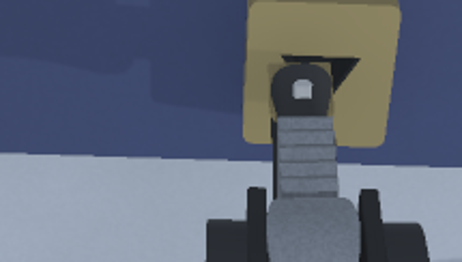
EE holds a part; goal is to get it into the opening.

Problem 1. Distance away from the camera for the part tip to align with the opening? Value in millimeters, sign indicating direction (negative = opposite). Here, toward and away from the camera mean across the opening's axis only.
1
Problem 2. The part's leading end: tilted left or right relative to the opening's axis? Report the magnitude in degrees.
0.9° right
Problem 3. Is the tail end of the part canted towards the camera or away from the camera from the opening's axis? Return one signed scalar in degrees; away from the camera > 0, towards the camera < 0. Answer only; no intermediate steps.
7.4
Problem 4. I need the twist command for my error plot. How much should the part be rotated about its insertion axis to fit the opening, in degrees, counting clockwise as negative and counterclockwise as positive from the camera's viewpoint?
-3.6°
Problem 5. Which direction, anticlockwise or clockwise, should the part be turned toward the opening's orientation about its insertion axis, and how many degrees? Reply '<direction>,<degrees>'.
clockwise,3.6
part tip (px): (298, 77)
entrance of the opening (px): (319, 77)
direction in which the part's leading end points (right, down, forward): [0.00, -0.74, 0.67]
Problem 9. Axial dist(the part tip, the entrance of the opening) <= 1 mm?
yes
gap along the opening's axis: 1 mm
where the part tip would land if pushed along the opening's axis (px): (298, 74)
